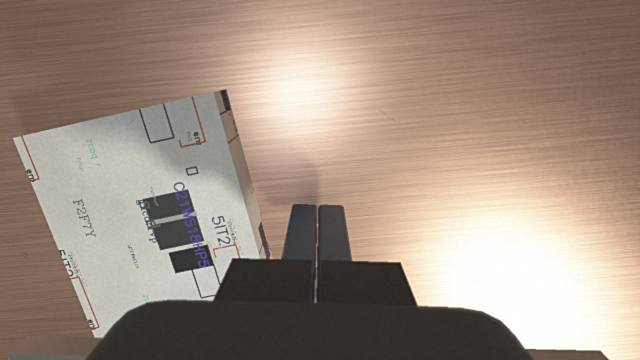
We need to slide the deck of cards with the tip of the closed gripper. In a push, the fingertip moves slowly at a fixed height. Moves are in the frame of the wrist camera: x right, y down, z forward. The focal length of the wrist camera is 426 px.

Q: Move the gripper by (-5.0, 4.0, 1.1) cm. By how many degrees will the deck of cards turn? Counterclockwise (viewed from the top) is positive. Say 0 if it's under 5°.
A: -41

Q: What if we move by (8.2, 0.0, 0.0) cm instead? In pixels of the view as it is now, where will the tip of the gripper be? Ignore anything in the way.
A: (547, 223)

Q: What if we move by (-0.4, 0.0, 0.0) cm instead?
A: (306, 223)

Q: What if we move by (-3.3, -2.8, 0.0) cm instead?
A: (223, 143)

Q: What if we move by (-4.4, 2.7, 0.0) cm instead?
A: (193, 300)

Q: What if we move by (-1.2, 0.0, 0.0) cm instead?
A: (282, 223)
